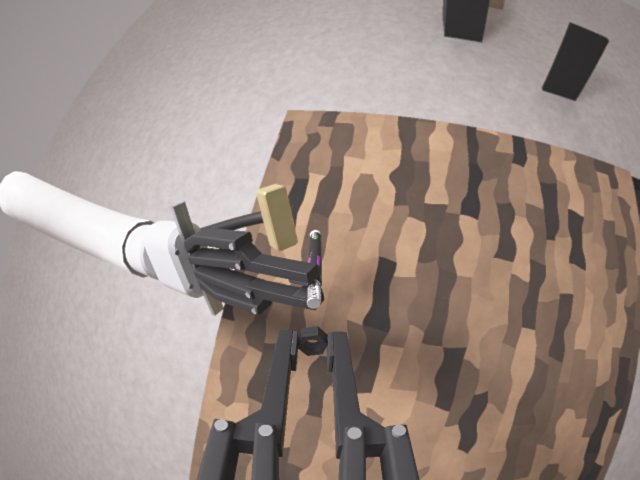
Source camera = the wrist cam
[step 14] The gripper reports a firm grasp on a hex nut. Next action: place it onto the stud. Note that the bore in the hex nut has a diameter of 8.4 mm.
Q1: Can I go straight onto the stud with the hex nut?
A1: Yes. It's lined up and straight, so slide it straight on.
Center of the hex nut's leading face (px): x=312, y=336
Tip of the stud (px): x=313, y=303
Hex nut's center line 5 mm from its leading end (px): x=312, y=343
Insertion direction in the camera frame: [0.01, -0.40, 0.92]
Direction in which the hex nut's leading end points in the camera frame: [0.01, -0.40, 0.92]
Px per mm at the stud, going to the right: 1.8
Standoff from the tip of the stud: 27.0 mm
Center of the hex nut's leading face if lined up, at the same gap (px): x=312, y=336
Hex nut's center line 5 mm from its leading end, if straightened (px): x=312, y=343
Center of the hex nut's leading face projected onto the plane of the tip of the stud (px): x=313, y=303
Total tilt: 0°
